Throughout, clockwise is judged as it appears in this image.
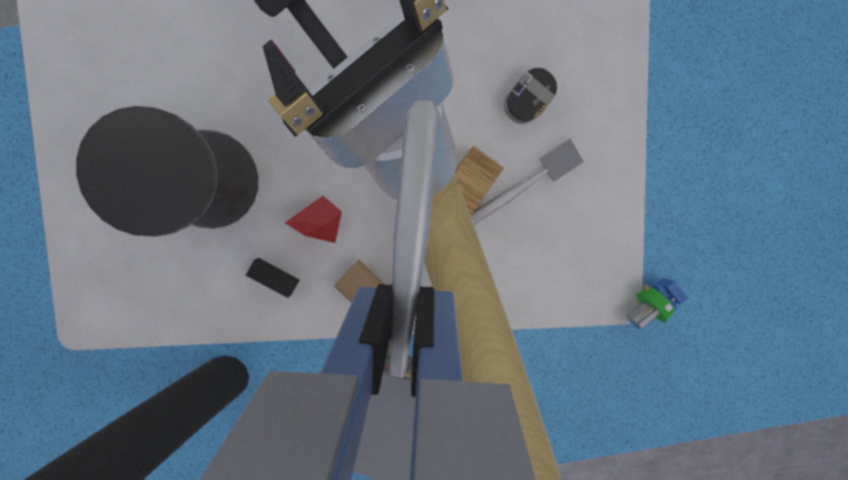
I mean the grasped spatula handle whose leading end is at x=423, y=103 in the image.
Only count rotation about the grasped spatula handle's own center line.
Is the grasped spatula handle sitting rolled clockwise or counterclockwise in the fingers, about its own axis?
counterclockwise
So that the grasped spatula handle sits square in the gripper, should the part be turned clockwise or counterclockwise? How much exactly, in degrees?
clockwise, 18°
